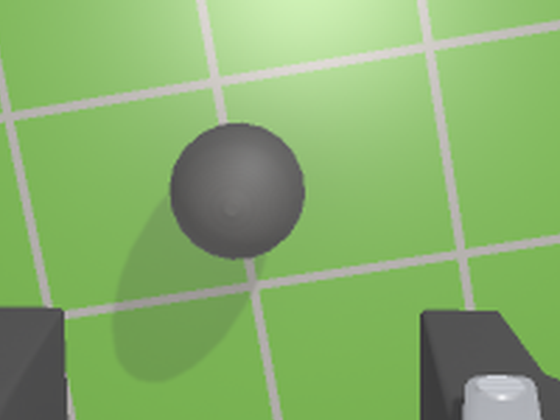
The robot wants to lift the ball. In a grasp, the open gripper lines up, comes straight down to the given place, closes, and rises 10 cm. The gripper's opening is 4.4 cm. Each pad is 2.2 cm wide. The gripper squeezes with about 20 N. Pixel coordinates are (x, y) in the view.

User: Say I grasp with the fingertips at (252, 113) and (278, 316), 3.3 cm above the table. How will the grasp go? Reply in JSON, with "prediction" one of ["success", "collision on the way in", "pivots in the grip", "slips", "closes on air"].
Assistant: {"prediction": "closes on air"}
